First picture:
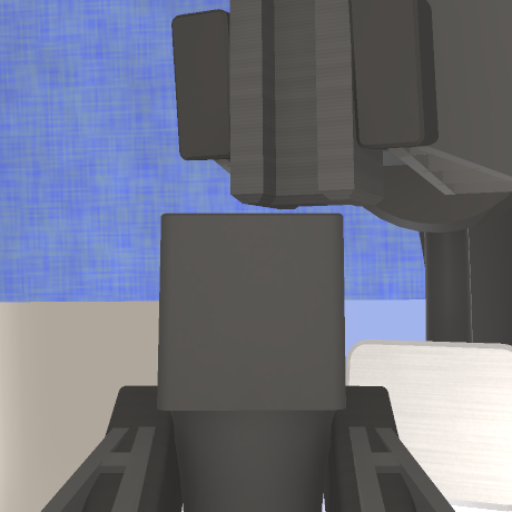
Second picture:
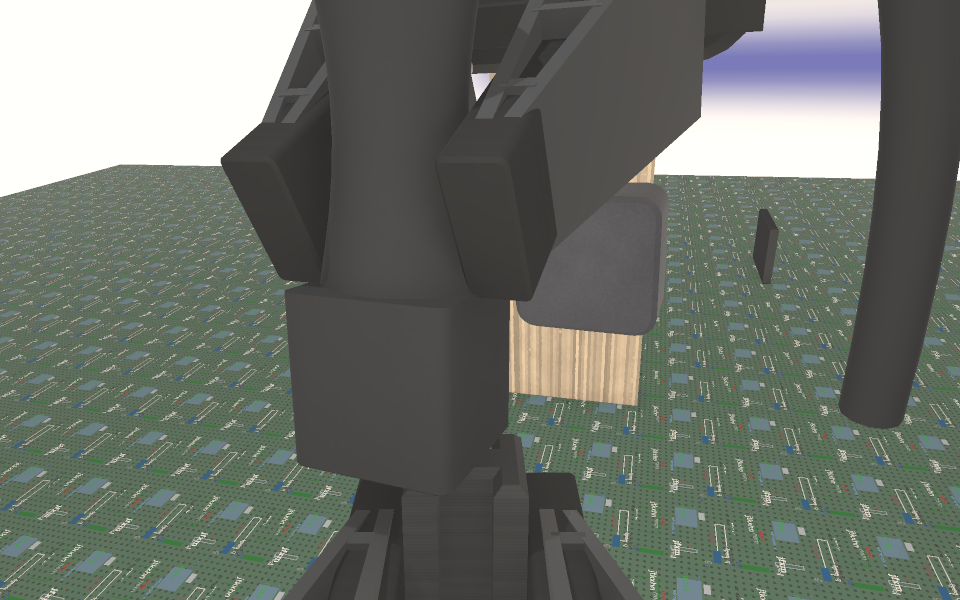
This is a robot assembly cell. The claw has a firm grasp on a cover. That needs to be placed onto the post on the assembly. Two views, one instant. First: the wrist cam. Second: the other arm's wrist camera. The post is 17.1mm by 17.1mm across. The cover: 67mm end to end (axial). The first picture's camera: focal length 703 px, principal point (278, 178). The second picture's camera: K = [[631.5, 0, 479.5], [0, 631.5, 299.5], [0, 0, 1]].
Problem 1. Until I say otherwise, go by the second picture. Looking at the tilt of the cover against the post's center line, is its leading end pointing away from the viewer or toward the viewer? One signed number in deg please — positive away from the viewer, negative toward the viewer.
-2

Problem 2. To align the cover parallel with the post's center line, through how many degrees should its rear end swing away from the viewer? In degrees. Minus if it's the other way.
-2

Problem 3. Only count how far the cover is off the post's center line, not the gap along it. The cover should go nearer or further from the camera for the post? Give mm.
Nearer, 1.4 mm.

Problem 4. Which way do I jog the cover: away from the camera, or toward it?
toward

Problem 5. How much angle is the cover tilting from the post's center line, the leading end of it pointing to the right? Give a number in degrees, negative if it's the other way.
0

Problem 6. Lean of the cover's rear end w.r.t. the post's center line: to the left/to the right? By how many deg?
0 deg

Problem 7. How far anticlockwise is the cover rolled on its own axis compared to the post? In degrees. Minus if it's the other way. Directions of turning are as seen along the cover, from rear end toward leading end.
-22
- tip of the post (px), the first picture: (311, 204)
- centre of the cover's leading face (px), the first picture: (253, 219)
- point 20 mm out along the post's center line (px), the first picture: (313, 349)
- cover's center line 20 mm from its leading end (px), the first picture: (253, 362)
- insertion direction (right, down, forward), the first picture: [-0.01, -0.99, 0.11]
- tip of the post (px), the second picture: (466, 457)
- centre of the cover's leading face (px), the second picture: (409, 443)
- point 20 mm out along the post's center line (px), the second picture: (465, 327)
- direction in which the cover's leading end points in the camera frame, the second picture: [0.00, 0.97, 0.24]
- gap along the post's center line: 1.9 mm
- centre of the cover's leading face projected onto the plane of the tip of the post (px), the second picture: (409, 454)
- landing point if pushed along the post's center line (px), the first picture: (253, 206)
